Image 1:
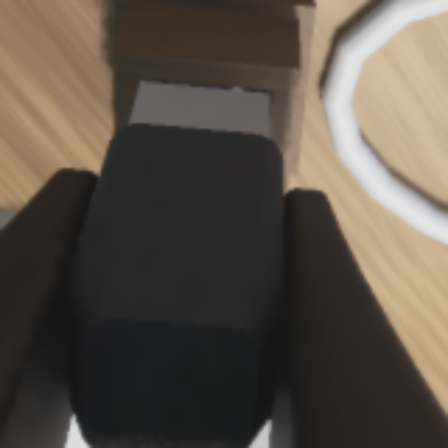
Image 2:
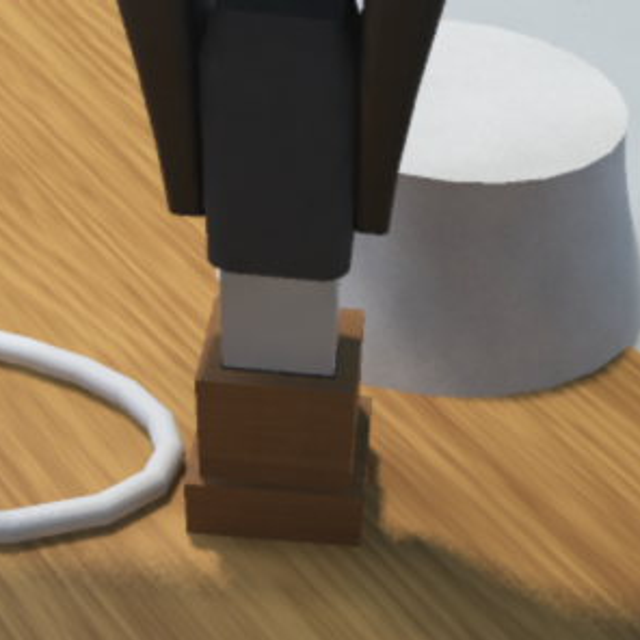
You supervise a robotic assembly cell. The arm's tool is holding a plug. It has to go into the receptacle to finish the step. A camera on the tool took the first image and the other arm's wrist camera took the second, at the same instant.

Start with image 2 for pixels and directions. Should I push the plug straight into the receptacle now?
Yes. It's lined up and straight, so guide it straight in.
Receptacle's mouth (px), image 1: x=203, y=140
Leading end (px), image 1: x=203, y=140
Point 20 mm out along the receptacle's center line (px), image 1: x=192, y=221
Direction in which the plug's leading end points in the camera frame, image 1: [-0.07, -0.55, 0.83]
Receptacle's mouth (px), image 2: x=282, y=343
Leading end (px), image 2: x=283, y=342
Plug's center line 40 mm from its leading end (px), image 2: x=283, y=68
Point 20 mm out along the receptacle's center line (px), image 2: x=283, y=217
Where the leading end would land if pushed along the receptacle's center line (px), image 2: x=283, y=343
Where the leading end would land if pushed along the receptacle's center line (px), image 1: x=203, y=140
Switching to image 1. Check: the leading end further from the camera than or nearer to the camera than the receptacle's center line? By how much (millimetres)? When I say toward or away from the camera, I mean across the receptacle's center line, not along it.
0.0 mm
